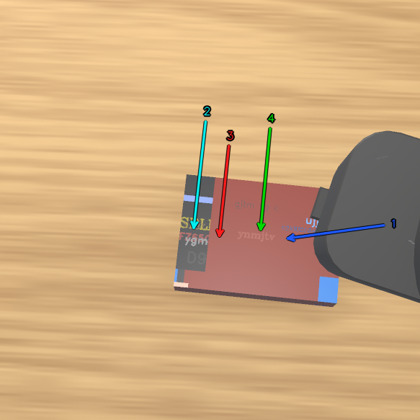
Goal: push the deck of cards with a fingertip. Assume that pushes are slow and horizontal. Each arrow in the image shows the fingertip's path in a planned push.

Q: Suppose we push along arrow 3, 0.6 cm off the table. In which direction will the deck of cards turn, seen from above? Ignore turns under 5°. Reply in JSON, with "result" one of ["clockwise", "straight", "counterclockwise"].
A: {"result": "counterclockwise"}
